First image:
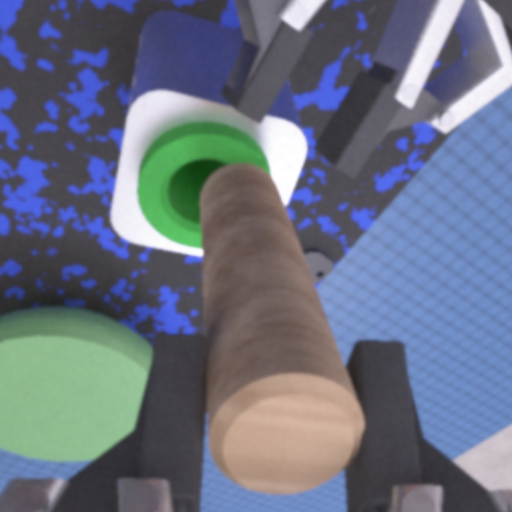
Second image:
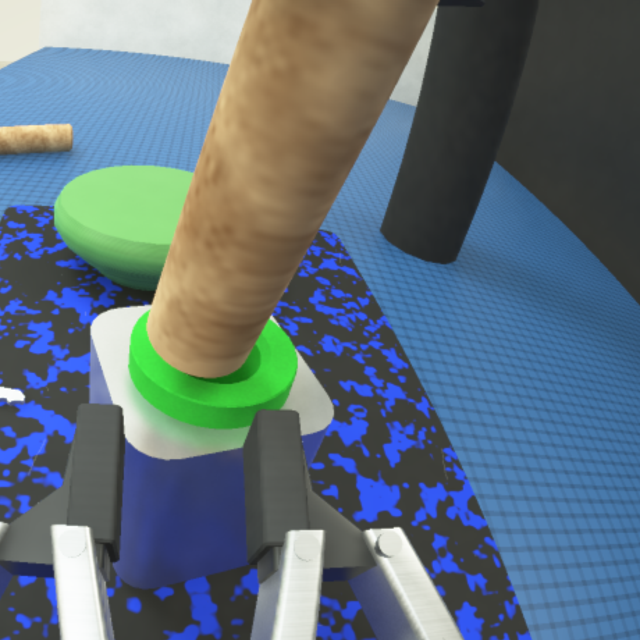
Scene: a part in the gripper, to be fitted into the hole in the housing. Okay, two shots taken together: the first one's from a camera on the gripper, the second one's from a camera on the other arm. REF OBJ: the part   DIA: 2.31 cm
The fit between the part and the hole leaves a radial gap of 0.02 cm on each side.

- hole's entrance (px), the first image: (206, 196)
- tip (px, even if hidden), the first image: (240, 200)
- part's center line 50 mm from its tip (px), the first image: (256, 281)
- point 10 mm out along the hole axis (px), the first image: (207, 216)
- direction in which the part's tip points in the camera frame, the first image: [-0.11, -0.49, 0.87]
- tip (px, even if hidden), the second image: (196, 339)
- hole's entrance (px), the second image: (215, 344)
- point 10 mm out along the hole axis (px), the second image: (222, 311)
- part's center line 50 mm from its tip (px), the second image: (281, 144)
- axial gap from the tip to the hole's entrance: 8 mm
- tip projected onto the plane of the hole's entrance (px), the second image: (191, 365)
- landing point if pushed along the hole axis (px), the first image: (238, 185)
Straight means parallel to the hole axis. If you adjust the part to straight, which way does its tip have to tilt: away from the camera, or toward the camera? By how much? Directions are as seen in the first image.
Toward the camera, 14 degrees
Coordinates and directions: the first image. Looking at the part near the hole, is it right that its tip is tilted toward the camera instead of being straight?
No
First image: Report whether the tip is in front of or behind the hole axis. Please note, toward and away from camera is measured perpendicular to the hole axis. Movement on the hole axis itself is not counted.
in front
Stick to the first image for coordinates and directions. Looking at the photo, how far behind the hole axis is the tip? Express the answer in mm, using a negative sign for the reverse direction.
-3
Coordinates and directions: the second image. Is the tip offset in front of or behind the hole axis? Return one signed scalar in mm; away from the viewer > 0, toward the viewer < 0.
-9
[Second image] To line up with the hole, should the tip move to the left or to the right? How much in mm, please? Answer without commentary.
right, 4 mm
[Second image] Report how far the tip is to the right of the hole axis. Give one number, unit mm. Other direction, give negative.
-4
